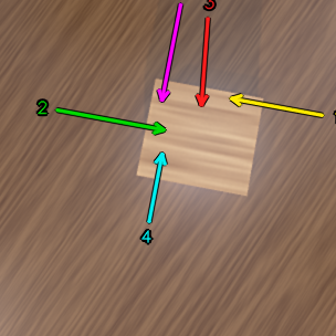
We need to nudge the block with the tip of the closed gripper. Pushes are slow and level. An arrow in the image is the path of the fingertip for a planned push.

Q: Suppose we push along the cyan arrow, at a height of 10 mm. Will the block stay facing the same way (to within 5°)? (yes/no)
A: no

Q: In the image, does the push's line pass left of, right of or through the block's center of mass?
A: Left of it

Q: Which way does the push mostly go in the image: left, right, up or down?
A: up

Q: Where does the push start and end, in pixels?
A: From (149, 221) to (162, 154)
